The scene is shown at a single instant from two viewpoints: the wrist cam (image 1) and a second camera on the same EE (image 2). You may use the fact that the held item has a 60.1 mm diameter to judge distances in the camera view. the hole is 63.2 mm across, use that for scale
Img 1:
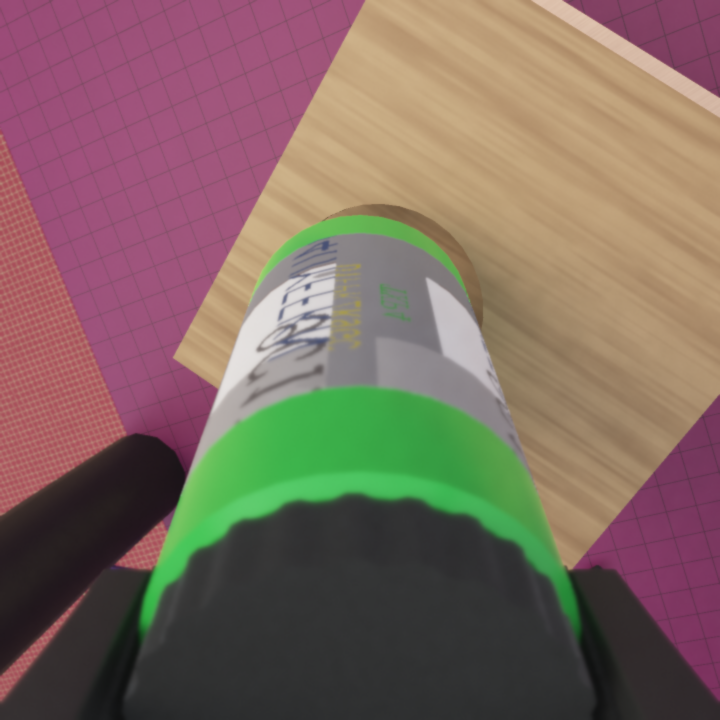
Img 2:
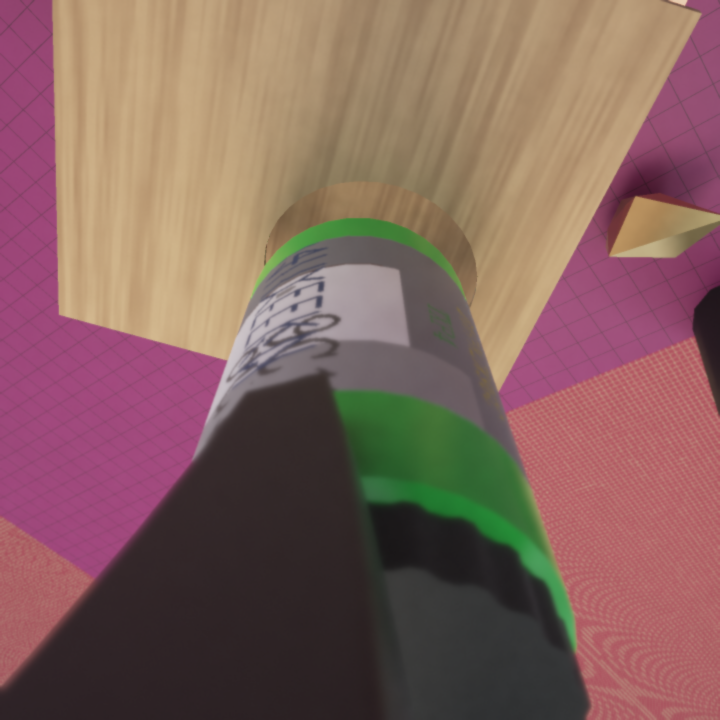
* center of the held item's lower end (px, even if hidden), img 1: (360, 319)
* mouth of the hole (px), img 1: (377, 310)
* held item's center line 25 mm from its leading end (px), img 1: (360, 358)
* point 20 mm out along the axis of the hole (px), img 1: (362, 323)
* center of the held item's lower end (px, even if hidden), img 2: (358, 322)
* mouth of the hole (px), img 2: (369, 277)
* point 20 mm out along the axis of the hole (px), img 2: (360, 319)
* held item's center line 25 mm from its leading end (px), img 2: (358, 360)
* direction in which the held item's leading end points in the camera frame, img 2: [0.00, -0.43, 0.90]
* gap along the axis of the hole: 20.1 mm
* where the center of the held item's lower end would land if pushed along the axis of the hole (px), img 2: (366, 279)
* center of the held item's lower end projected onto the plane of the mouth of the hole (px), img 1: (375, 307)

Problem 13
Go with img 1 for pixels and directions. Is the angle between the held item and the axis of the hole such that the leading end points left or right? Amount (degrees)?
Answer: left, 13°

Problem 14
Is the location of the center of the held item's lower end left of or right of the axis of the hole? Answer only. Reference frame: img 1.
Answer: left

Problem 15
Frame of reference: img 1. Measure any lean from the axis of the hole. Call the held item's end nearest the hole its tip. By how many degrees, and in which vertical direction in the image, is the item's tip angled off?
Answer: 11° up

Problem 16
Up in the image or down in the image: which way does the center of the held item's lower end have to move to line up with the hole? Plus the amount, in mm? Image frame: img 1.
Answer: down, 0.9 mm
